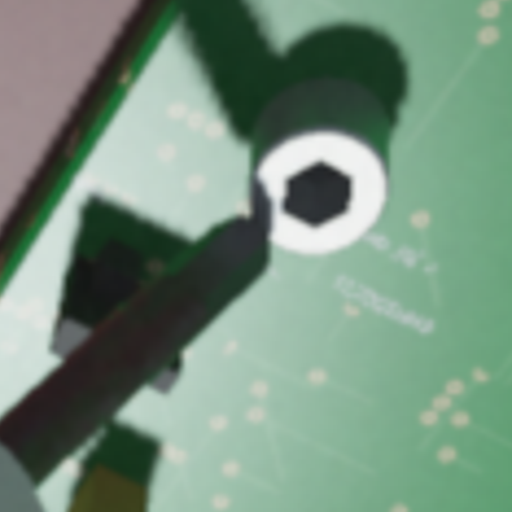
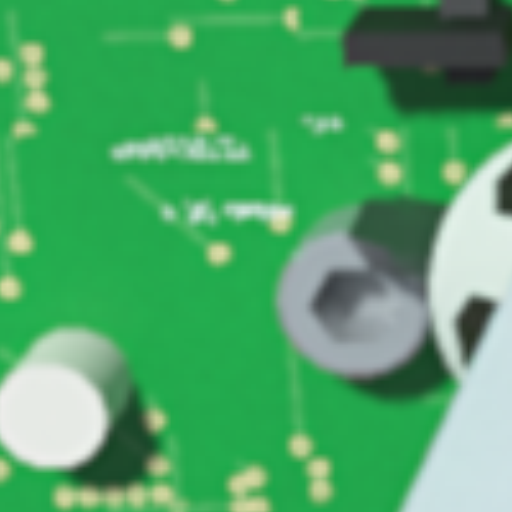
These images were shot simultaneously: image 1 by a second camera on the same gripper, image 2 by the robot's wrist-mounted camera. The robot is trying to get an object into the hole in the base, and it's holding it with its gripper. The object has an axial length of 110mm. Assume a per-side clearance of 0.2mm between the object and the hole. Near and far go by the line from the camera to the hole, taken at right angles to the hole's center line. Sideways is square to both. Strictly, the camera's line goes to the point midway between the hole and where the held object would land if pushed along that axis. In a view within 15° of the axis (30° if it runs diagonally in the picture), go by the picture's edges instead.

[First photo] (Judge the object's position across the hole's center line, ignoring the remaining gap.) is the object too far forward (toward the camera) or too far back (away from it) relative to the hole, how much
too far back, 3 mm
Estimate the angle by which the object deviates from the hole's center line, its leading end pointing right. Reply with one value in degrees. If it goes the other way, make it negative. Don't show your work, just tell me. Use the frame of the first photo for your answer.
+25
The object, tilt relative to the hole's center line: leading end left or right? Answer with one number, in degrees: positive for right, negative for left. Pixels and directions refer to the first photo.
+25
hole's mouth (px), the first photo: (317, 194)
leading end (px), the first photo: (243, 244)
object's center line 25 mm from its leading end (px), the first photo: (57, 416)
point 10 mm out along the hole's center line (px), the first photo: (313, 275)
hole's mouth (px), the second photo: (353, 306)
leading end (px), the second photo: (386, 232)
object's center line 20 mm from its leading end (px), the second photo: (481, 257)
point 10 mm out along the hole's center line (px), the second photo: (328, 353)
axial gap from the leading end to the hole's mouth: 1 mm
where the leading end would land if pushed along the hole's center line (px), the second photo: (389, 228)
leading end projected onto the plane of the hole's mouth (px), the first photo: (244, 237)
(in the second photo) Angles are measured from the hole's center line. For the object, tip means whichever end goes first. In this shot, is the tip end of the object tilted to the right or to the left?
It's tilted to the left.
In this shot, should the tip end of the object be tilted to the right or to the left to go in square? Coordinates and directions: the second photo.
It should be tilted to the right.
